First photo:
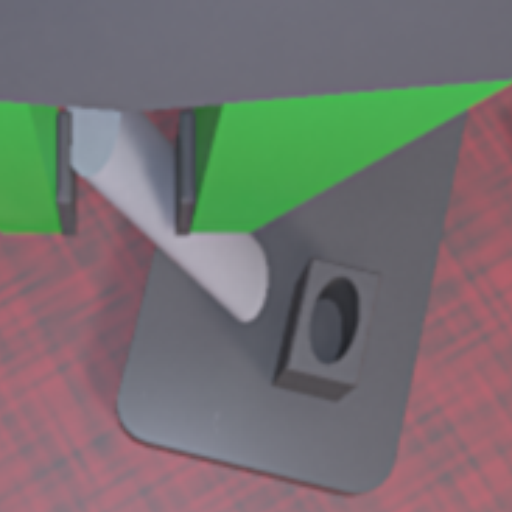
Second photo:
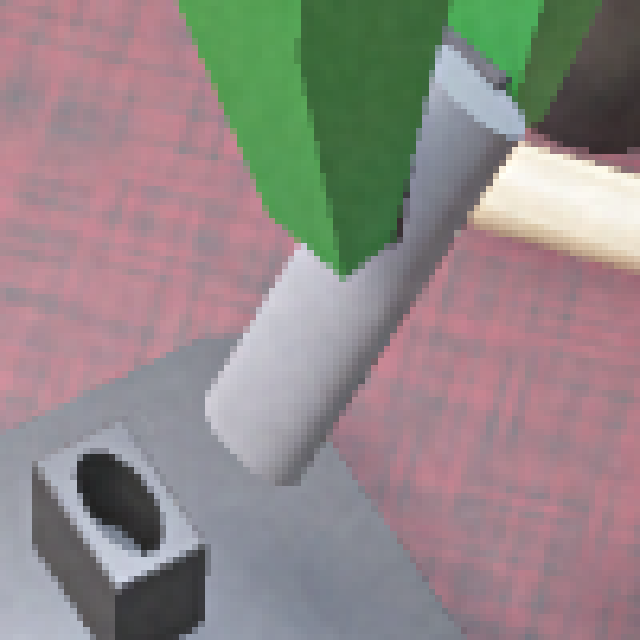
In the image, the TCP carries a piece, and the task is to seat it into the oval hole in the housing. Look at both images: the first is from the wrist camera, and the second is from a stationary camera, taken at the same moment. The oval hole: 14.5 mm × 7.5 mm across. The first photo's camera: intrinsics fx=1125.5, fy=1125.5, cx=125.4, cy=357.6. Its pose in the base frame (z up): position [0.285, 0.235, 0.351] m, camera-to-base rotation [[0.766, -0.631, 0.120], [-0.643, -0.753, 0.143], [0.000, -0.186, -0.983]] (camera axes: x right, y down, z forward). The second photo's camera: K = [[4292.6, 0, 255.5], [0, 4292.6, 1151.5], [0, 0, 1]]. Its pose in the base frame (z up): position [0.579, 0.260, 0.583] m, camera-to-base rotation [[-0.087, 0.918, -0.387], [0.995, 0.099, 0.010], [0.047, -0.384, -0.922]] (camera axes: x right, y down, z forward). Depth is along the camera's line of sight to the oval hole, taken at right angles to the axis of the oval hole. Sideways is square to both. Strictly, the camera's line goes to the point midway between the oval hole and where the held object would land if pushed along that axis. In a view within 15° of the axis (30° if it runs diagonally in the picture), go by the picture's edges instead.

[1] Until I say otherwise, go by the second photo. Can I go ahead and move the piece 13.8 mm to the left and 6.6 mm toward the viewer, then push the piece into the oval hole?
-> No. Tilt the piece's rear end 21° to the left and 15° toward the viewer, pivoting on its tip. Turn it 14° clockwise, as seen from its rear end. Then make that move, and guide it straight in.
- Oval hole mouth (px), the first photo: (334, 320)
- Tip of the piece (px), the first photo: (245, 278)
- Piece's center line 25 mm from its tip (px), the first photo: (184, 216)
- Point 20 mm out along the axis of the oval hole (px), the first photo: (360, 288)
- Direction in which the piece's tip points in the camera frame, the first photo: [0.42, 0.28, 0.86]
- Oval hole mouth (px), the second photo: (119, 502)
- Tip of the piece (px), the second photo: (251, 441)
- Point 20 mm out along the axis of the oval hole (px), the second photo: (123, 402)
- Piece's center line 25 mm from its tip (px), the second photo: (351, 283)
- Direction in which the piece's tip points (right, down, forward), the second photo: [-0.42, 0.54, 0.73]
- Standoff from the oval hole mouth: 3.4 mm
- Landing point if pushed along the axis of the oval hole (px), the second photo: (249, 458)
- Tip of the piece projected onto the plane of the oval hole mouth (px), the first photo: (243, 284)
